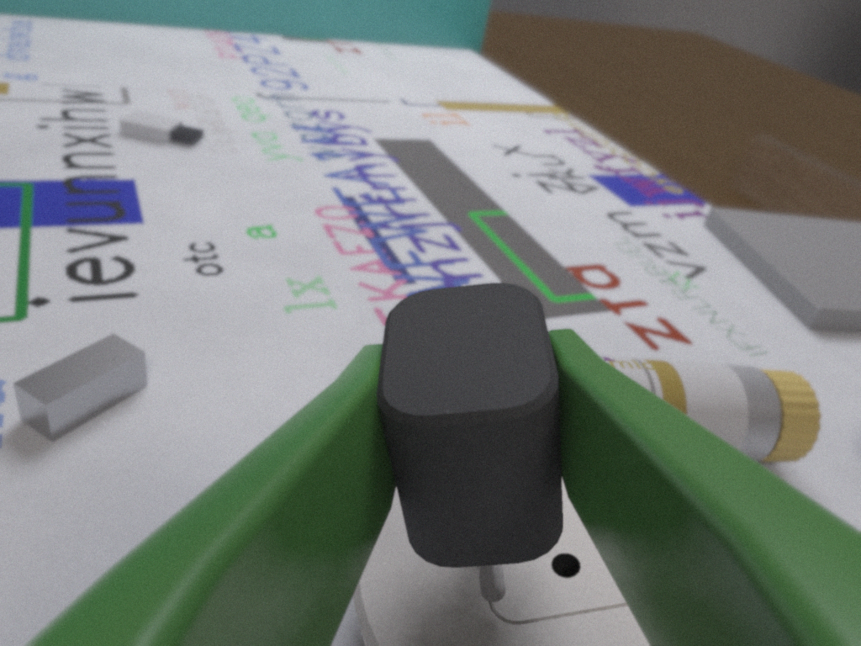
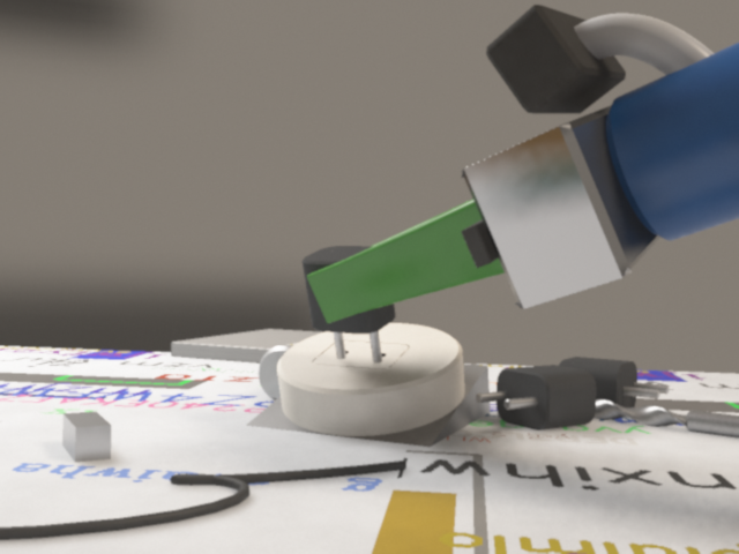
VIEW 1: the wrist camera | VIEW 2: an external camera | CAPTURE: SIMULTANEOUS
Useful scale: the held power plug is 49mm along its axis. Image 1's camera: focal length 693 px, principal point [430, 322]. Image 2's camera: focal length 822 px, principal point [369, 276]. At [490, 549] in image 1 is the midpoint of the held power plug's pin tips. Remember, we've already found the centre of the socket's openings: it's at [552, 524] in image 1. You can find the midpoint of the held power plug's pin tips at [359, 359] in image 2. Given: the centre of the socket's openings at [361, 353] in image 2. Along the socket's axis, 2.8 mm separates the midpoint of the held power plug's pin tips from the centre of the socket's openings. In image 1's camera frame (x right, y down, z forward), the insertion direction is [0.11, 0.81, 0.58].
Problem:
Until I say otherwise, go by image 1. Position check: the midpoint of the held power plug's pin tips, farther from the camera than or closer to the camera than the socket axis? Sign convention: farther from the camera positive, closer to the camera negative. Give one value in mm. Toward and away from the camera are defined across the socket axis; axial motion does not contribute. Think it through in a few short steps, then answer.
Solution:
Image 1: leading end at [490, 549], socket at [552, 524]
Image 2: leading end at [359, 359], socket at [361, 353]
Let g be the gap along the axis, d the offset away from image 1's camera, and s the offset to the right in image 1
s ≈ -12.4 mm
In image 1 it looks -5.0 mm out along the axis: 0.61 g + 0.79 d + 0.05 s = -5.0
In image 2 it looks -2.6 mm out along the axis: 0.93 g + 0.21 d + 0.29 s = -2.6
Solving: g = 2.8 mm, d = -7.7 mm
Answer: -7.7

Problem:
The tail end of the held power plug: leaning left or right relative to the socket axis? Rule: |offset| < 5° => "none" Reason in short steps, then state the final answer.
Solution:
Leading end at [490, 549]
30 mm back along its center line: [475, 434]
If it were straight, that would be at [479, 438]
The difference has a component of 4.0 px left
At about 5.99 px/mm, that's 4.0 / 5.99 = 0.7 mm
Its tail end leans asin(0.7 / 30) = 1° that way, so its leading end points right
Answer: none

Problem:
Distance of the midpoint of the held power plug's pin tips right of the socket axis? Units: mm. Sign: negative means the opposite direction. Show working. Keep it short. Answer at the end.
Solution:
Leading end at [490, 549], socket at [552, 524]
Gap along the axis ≈ 2.8 mm
Pushed straight in, it lands at [491, 558]
Its miss has a component of 63.3 px left
Scale that way ≈ 5.11 px/mm
Offset = 63.3 / 5.11 = 12.4 mm
Answer: -12.4

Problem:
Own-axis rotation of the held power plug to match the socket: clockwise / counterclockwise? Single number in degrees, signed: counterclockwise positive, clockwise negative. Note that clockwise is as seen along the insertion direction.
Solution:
7

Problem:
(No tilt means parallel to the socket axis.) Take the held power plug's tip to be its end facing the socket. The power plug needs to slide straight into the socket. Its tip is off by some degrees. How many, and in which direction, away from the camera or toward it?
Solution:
2 degrees, toward the camera.

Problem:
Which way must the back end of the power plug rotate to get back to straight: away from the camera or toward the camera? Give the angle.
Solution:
Toward the camera, 2°

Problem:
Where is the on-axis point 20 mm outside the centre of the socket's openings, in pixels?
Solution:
[552, 455]

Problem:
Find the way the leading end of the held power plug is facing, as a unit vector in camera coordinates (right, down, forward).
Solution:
[0.13, 0.82, 0.55]

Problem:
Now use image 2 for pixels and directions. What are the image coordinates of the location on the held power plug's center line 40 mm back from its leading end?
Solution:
[347, 274]

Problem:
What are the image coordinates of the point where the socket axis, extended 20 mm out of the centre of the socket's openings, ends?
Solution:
[357, 313]

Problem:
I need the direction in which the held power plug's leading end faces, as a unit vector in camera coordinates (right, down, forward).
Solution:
[0.13, 0.95, 0.27]

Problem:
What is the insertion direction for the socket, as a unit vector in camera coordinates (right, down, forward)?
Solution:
[0.09, 0.96, 0.27]

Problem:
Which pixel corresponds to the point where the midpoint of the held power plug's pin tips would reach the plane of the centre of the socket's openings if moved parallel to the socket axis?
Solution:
[360, 365]

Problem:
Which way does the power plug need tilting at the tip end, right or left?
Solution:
Left

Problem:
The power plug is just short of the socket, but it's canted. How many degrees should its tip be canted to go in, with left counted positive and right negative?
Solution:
+2°
